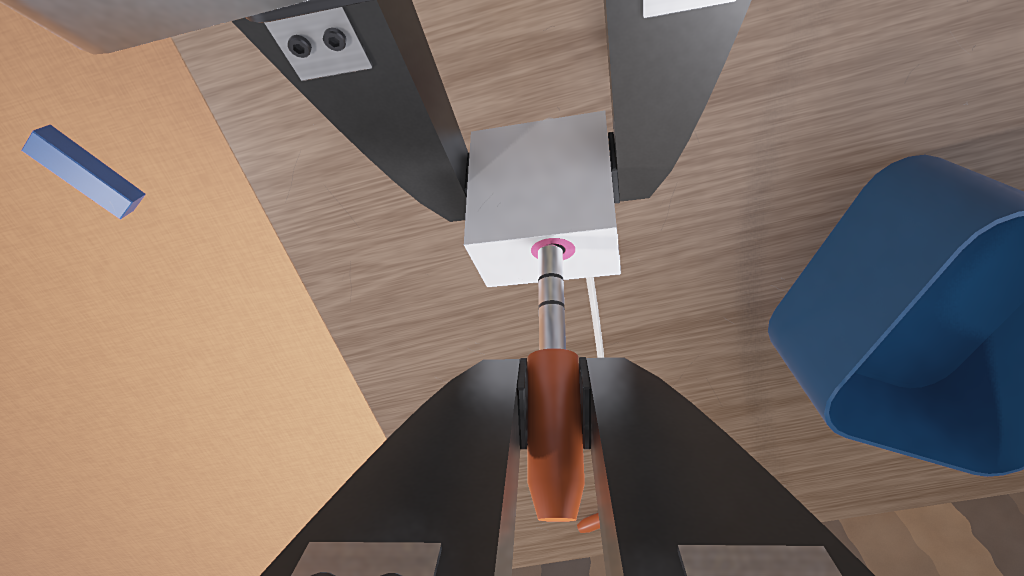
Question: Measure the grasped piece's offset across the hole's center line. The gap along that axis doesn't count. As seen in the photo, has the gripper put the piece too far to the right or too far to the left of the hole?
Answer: It has put it too far to the left.
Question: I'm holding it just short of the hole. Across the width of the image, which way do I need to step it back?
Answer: To the right.
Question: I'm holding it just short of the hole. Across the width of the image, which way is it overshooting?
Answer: To the left.
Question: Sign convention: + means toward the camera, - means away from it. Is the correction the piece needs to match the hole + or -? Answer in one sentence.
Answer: The correction is -.
